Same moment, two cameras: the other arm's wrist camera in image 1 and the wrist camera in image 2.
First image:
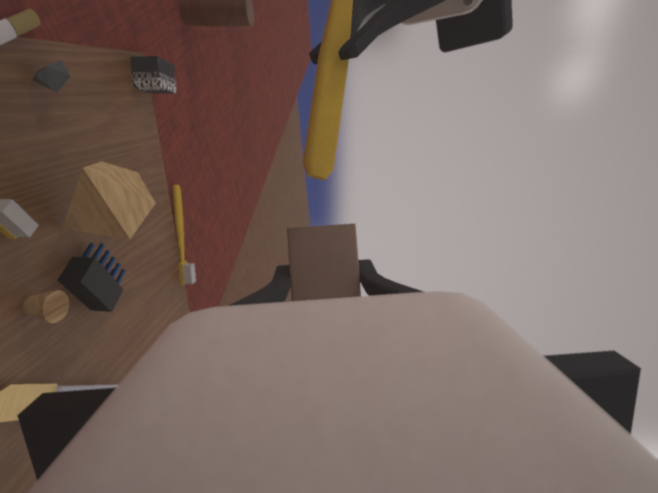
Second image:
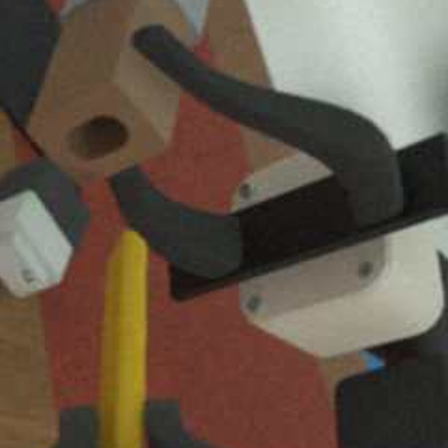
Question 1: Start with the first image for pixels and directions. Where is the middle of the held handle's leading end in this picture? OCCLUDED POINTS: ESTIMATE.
(316, 177)
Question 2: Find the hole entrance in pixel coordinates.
(321, 229)
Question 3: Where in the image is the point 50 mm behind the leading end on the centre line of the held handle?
(337, 37)
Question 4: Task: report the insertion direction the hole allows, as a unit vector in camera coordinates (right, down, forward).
[0.07, 0.99, -0.09]
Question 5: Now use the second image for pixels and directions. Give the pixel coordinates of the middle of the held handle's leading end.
(126, 242)
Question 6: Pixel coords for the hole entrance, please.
(96, 138)
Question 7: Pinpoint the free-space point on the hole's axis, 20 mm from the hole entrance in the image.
(75, 210)
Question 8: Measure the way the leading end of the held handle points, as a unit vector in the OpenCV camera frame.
[0.01, -0.75, 0.66]
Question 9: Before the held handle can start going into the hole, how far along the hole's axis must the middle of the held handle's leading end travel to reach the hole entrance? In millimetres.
15.4 mm
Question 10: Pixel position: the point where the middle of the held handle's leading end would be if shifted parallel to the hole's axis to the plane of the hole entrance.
(140, 188)
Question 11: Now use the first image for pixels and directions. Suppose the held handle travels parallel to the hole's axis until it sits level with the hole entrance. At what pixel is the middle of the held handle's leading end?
(319, 223)
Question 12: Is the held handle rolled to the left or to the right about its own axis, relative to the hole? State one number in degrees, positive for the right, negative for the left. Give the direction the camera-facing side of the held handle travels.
28
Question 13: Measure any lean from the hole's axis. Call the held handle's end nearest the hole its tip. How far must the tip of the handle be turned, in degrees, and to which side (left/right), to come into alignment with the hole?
12 degrees, right
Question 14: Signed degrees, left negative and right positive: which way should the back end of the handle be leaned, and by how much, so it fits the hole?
-12°
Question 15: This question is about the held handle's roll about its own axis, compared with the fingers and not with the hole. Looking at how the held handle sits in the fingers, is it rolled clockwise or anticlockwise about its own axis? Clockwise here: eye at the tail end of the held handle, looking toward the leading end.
Clockwise
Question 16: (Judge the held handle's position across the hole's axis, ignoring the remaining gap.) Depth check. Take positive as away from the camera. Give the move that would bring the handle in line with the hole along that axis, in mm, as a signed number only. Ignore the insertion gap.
+15.0
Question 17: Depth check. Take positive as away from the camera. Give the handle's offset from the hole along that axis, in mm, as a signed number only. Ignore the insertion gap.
-15.0
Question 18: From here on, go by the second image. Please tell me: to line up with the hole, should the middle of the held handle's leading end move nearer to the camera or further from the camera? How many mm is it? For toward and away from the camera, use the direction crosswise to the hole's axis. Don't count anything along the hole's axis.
Nearer, 10.1 mm
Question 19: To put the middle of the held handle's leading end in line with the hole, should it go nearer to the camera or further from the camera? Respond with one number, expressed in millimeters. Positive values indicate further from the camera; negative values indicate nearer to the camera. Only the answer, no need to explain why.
-10.1
